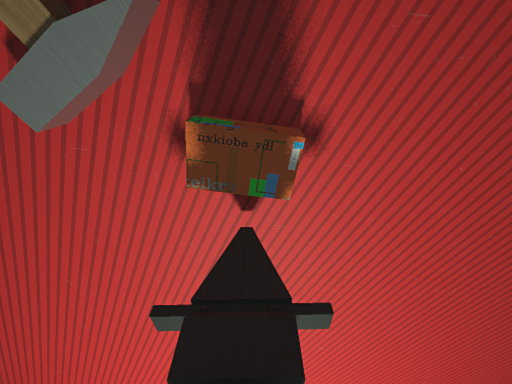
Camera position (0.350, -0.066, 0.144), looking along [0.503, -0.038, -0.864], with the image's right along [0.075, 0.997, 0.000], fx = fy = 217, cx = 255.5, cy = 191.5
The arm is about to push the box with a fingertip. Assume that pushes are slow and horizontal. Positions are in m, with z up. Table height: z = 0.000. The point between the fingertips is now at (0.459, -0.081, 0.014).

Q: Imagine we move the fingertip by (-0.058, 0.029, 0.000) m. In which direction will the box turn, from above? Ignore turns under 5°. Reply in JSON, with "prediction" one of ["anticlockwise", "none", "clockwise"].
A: {"prediction": "anticlockwise"}

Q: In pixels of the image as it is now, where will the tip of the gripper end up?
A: (284, 155)
